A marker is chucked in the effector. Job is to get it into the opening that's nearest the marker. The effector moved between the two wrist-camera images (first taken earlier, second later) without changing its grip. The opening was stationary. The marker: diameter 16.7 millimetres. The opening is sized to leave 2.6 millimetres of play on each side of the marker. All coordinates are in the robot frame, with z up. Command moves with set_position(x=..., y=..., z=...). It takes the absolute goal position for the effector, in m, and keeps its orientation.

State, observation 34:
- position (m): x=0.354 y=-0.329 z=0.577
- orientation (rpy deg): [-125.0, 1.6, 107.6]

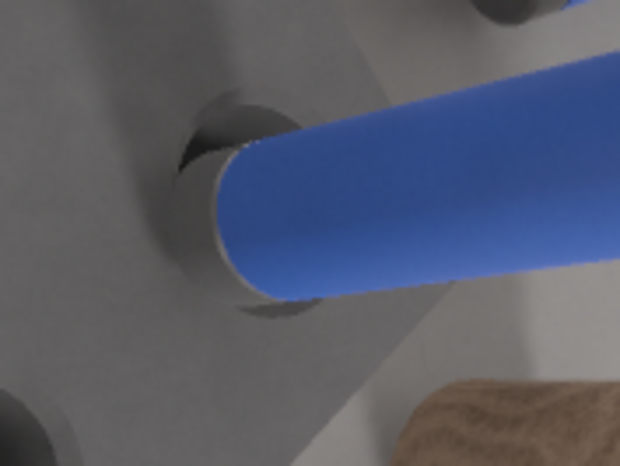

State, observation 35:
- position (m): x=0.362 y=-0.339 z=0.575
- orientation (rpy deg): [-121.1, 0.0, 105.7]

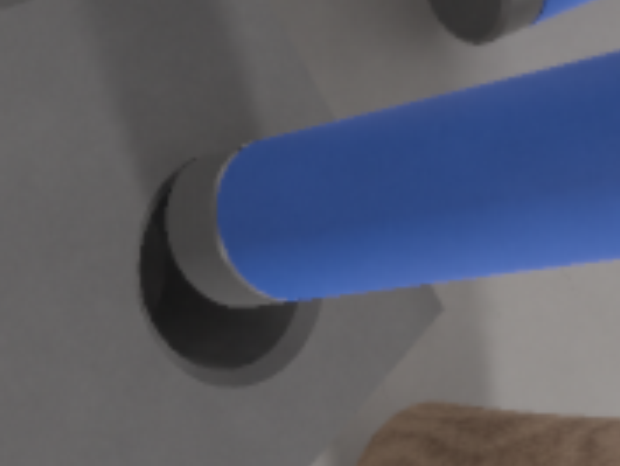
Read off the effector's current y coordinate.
-0.339 m
